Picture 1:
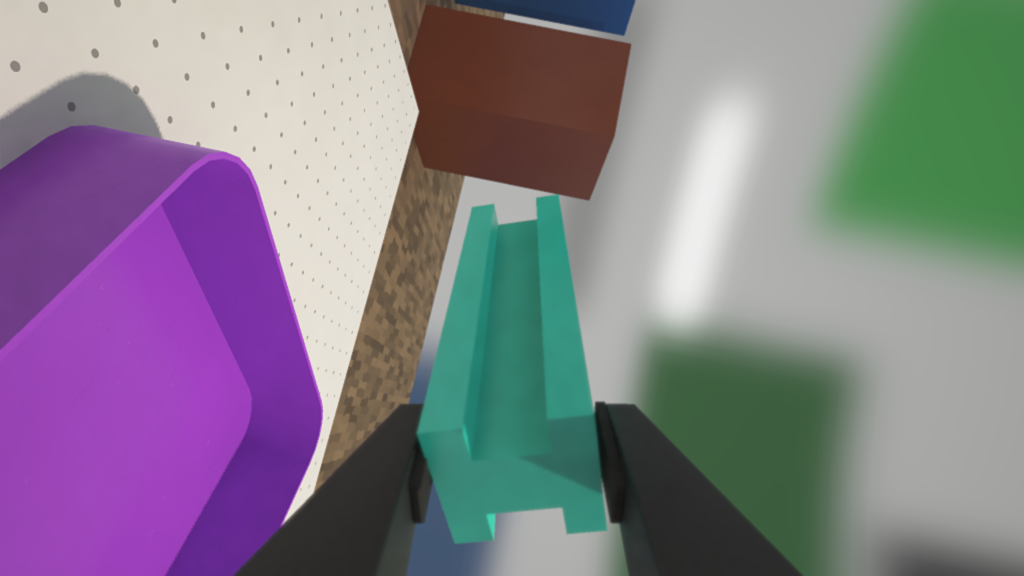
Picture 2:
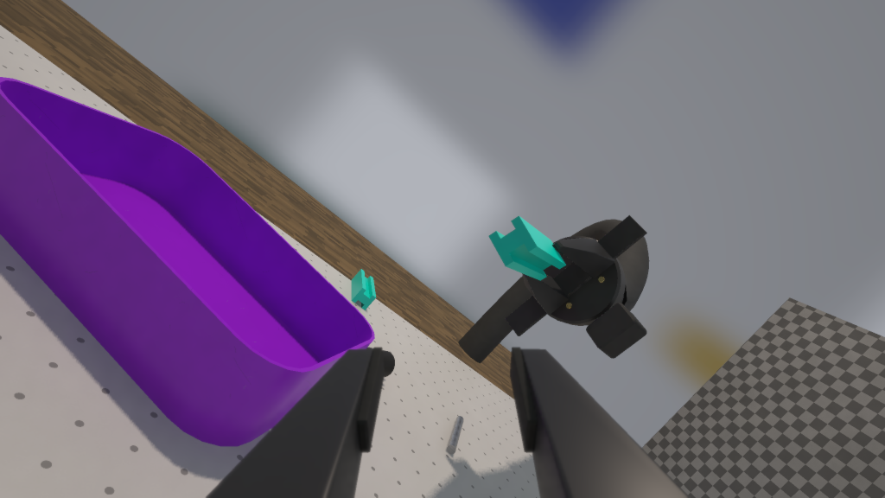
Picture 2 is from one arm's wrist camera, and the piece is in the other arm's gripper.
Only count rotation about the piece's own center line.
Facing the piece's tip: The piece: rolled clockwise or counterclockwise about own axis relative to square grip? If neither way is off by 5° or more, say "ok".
clockwise

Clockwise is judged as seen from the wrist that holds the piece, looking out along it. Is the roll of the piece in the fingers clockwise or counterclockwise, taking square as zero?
counterclockwise

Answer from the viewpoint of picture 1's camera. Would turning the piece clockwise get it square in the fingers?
yes

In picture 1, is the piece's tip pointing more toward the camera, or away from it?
away
